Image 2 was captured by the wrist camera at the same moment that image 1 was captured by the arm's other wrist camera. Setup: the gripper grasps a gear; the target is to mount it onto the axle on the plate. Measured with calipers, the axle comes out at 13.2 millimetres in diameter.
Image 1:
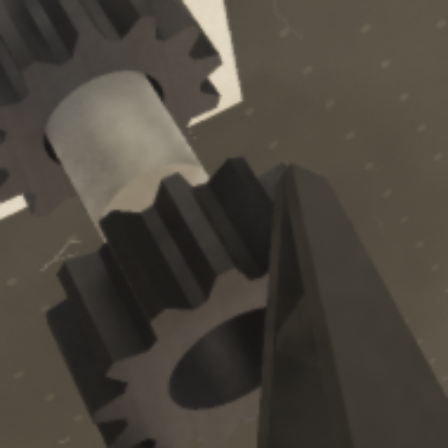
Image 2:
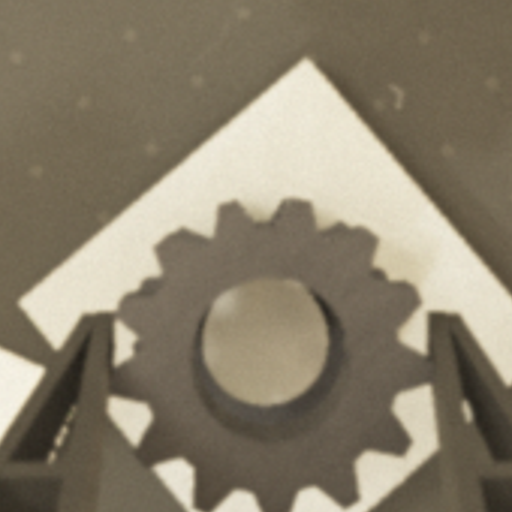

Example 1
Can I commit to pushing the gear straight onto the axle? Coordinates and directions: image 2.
Yes. It's lined up and straight, so push it straight on.
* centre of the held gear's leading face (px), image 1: [184, 264]
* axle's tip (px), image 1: [155, 208]
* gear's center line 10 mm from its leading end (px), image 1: [226, 339]
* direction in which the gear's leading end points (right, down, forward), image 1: [-0.45, -0.58, 0.68]
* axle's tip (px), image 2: [265, 340]
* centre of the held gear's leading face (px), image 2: [269, 348]
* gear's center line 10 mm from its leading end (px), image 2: [270, 357]
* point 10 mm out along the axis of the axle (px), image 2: [265, 348]
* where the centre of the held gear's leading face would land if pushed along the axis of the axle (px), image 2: [269, 342]
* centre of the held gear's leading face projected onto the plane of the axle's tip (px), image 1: [153, 210]

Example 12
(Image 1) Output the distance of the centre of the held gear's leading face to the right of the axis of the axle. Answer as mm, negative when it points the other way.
-0.4
